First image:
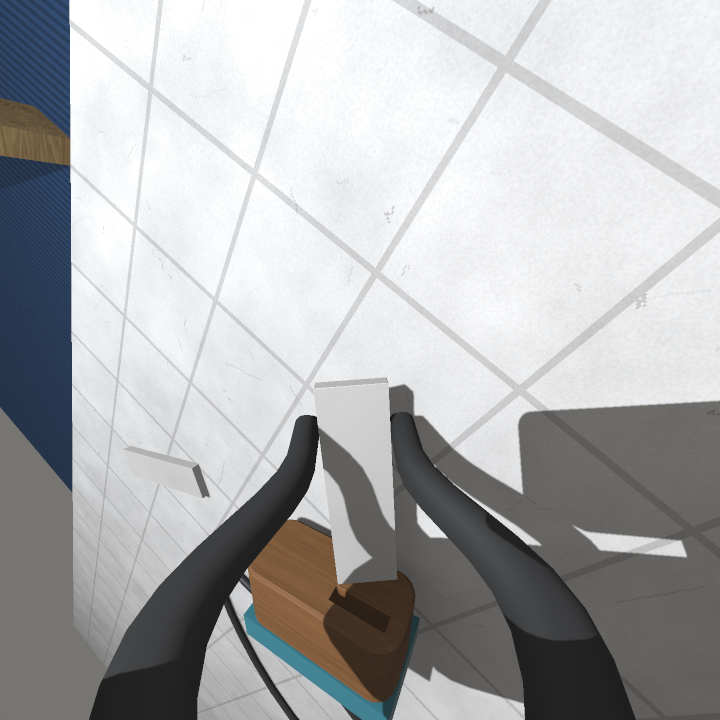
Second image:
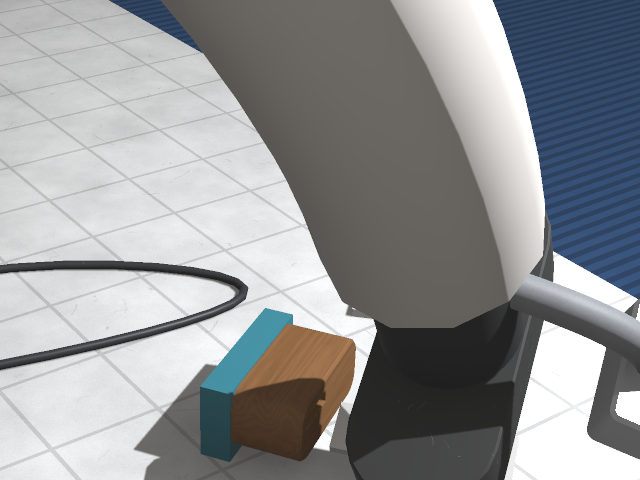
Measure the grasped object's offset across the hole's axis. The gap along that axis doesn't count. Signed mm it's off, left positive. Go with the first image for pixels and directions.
-2.7 mm
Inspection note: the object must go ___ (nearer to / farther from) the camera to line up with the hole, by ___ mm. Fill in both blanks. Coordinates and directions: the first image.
Nearer to, 5.9 mm
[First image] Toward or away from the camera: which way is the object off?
Away from the camera
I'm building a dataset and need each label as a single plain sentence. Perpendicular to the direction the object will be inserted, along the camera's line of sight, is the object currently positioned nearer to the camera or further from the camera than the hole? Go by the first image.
It is positioned further from the camera.
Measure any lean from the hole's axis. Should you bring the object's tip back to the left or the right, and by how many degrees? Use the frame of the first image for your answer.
The left, 6°
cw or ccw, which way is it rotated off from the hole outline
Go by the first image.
ccw
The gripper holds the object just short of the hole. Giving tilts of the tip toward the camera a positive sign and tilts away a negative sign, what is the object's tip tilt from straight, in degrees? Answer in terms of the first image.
+4°
